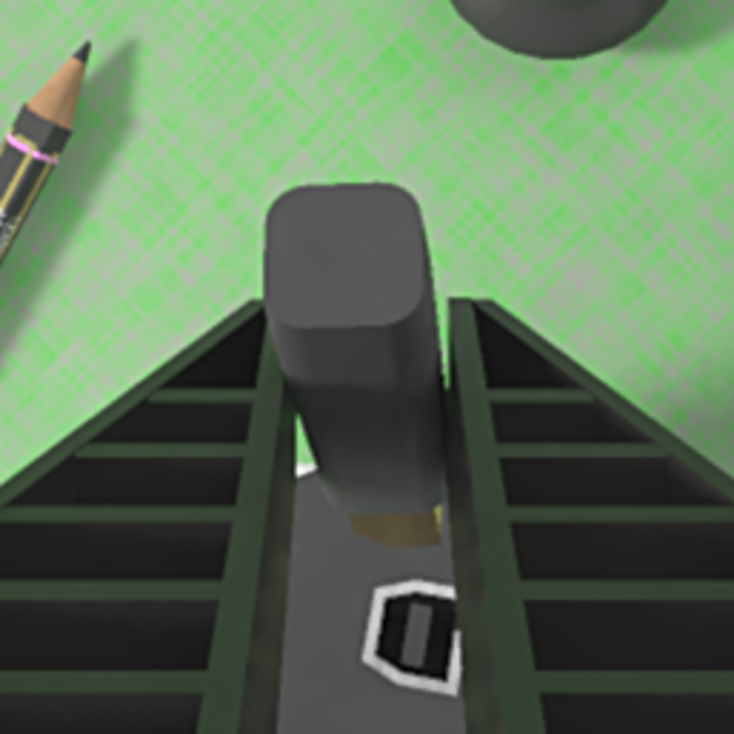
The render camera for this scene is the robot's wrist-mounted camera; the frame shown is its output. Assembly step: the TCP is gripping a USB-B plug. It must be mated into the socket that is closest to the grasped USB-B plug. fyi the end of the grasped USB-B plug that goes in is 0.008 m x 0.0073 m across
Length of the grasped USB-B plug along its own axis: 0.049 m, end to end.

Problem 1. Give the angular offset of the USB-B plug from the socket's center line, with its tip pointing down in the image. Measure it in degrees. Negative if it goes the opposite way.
+1
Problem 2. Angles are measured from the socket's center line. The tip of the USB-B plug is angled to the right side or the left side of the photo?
It is angled to the right side.
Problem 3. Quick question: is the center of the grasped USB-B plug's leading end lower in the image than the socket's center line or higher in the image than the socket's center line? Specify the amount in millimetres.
Higher, 2.0 mm
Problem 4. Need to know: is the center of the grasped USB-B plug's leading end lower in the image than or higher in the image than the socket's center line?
Higher
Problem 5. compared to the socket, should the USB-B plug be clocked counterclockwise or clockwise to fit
clockwise
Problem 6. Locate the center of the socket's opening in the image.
[416, 633]
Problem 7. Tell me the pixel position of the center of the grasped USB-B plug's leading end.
[397, 501]
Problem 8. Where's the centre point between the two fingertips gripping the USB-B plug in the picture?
[371, 386]
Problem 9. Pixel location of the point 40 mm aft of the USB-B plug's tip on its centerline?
[356, 313]
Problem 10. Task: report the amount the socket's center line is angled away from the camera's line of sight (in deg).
13°
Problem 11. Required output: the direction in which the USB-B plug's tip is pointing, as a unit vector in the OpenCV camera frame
[0.08, 0.48, 0.88]
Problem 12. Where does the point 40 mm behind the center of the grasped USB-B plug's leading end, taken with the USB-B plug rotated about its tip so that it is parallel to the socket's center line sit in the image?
[419, 319]
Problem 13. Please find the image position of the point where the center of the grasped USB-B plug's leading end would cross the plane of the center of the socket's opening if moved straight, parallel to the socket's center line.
[383, 614]
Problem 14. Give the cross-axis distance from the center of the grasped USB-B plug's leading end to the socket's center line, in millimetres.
4.0 mm
